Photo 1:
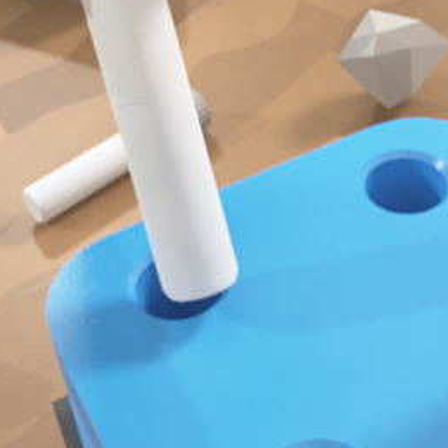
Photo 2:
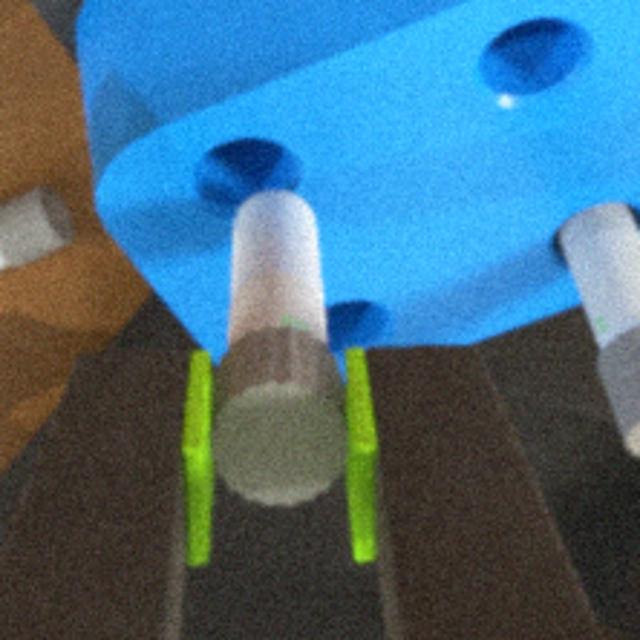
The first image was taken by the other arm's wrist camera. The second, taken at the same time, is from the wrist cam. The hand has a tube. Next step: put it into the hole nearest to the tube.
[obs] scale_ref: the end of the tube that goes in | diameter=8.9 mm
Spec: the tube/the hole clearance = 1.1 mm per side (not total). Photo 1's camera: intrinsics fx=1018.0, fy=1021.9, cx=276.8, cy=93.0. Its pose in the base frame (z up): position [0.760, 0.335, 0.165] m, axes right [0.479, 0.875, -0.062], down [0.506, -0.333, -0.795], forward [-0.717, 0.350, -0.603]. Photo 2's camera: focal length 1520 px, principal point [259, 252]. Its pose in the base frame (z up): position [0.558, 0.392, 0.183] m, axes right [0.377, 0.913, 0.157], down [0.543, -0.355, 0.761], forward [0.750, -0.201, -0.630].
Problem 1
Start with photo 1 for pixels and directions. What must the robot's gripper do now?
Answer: Swing the tube's back end 6 deg right and 30 deg toward the camera, pivoting on its leading end. Move the tube 2.6 mm left and 4.8 mm away from the camera. Then guide it straight in.
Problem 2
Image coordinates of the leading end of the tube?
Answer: [202, 286]
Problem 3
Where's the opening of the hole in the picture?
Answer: [179, 280]
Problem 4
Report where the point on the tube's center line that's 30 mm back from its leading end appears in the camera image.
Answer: [134, 35]
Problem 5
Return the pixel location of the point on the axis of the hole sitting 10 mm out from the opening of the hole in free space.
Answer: [169, 220]
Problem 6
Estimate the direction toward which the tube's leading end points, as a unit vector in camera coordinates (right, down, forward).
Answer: [0.24, 0.96, 0.14]
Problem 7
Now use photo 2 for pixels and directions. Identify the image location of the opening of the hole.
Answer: [243, 178]
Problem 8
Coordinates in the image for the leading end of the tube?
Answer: [275, 225]
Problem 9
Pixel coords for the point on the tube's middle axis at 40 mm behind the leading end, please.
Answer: [278, 388]
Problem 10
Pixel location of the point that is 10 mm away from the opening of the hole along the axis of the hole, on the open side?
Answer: [258, 248]
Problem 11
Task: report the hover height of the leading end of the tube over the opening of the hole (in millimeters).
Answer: 3.3 mm
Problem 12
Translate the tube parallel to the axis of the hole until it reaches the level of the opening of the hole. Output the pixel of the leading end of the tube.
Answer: [270, 203]
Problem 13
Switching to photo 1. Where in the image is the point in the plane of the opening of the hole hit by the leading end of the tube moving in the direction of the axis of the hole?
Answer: [205, 305]
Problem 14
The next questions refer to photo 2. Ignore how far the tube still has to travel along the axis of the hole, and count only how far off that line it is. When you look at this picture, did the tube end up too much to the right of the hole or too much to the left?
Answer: right
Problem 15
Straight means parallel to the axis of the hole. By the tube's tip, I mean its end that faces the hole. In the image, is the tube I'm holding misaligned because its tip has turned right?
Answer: Yes
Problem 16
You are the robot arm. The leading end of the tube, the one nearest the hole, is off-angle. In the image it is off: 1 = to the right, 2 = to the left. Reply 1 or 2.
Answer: 1
